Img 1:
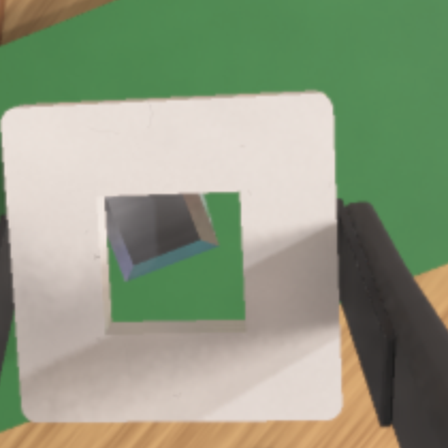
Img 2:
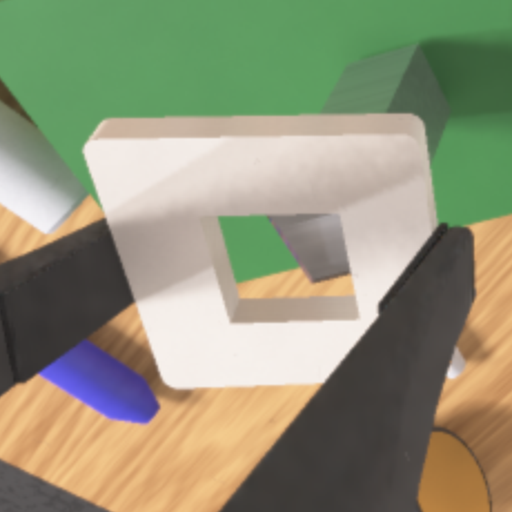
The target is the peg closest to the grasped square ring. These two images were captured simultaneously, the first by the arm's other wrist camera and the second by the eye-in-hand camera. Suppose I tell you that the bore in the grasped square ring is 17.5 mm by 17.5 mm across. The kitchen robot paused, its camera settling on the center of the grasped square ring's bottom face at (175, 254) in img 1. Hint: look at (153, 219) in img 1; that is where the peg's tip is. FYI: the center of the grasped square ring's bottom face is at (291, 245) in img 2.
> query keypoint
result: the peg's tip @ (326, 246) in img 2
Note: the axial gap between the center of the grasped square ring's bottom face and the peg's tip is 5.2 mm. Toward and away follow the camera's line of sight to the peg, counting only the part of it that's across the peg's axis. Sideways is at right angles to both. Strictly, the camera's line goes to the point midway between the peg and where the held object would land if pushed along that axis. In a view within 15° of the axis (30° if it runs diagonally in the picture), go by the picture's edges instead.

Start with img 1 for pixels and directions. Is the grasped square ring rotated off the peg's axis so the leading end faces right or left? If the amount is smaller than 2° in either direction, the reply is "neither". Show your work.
Leading end at (175, 254)
10 mm back along its center line: (168, 272)
If it were straight, that would be at (176, 269)
The difference has a component of 8.2 px left
At about 8.45 px/mm, that's 8.2 / 8.45 = 1.0 mm
Its tail end leans asin(1.0 / 10) = 6° that way, so its leading end points right
Answer: Right
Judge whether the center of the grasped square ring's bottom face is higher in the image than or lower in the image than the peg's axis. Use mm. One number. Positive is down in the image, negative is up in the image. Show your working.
Leading end at (175, 254), peg at (153, 219)
Gap along the axis ≈ 5.2 mm
Pushed straight on, it lands at (174, 247)
Its miss has a component of 27.4 px down in the image
Scale that way ≈ 7.46 px/mm
Offset = 27.4 / 7.46 = 3.7 mm
Answer: 3.7
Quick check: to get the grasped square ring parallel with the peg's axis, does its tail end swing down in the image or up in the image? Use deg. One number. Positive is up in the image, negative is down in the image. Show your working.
Leading end at (175, 254)
10 mm back along its center line: (168, 272)
If it were straight, that would be at (176, 269)
The difference has a component of 3.0 px down in the image
At about 8.32 px/mm, that's 3.0 / 8.32 = 0.4 mm
Its tail end leans asin(0.4 / 10) = 2° that way, so its leading end points up in the image
Answer: 2
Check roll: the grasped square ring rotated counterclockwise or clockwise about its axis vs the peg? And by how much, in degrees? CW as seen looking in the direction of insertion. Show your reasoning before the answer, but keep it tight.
Across its leading end, its midline runs from (22, 258) to (334, 249)
Matched to the peg, that would run from (33, 306) to (324, 200)
So it's rolled about 19° clockwise
Answer: Clockwise, 19°
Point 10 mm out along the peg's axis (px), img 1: (153, 231)
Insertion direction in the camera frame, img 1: [0.03, -0.10, 0.99]
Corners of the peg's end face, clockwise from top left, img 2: (279, 228), (340, 212), (372, 264), (313, 279)
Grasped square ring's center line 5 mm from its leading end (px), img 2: (284, 267)
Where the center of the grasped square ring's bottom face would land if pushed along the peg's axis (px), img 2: (302, 224)
